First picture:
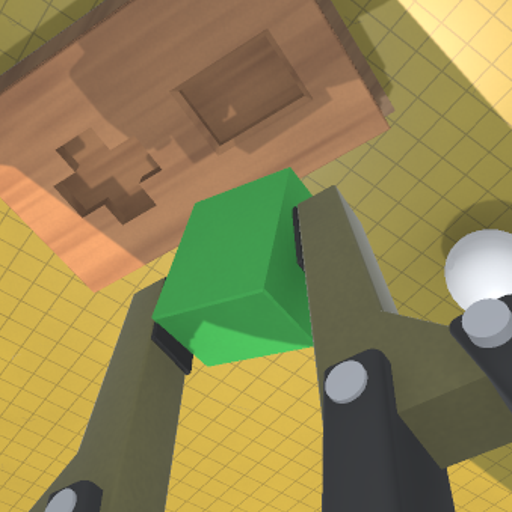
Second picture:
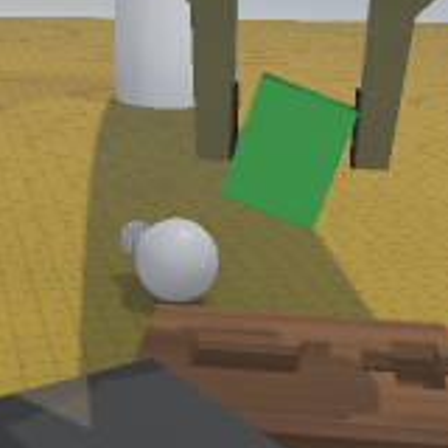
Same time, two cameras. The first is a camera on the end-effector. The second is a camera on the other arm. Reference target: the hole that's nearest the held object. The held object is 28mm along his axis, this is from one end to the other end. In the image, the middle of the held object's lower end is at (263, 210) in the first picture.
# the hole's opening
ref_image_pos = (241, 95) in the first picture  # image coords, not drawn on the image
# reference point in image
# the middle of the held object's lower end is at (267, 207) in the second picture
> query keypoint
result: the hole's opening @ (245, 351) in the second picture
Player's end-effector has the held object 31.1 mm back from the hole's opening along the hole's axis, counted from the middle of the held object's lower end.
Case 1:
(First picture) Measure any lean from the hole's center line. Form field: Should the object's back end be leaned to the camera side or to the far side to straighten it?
The back end should be leaned 15.0° to the camera side.
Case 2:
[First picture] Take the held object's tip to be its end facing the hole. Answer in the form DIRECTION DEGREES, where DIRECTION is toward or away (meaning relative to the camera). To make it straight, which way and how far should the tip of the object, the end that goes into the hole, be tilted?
away 15.0
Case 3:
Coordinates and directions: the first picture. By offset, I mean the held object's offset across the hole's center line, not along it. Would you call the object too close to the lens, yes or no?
No
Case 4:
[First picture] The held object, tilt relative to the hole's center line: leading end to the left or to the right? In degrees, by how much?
10.1 degrees right
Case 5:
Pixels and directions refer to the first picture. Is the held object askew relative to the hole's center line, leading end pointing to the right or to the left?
Right
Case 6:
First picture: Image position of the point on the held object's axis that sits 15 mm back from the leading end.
(247, 271)
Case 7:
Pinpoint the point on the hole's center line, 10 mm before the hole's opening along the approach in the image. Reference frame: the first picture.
(240, 111)
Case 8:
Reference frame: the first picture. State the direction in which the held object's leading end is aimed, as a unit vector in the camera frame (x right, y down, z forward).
[0.19, -0.64, 0.74]
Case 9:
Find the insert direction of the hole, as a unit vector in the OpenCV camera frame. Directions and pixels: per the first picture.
[0.01, -0.44, 0.90]
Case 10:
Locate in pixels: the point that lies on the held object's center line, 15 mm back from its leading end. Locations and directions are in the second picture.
(290, 145)
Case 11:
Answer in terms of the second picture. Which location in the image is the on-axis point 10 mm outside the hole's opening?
(247, 312)
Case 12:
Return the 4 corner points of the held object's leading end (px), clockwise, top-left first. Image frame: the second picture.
(224, 185), (311, 218), (312, 231), (219, 196)
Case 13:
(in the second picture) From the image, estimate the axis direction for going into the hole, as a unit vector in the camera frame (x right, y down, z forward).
[-0.04, 0.88, 0.48]
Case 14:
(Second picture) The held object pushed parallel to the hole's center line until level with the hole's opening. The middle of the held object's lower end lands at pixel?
(260, 330)
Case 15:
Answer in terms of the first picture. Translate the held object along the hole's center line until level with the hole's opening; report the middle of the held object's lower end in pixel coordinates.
(262, 143)
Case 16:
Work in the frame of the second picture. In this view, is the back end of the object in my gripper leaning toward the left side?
No
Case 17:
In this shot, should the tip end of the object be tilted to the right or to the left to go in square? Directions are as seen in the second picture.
It should be tilted to the right.
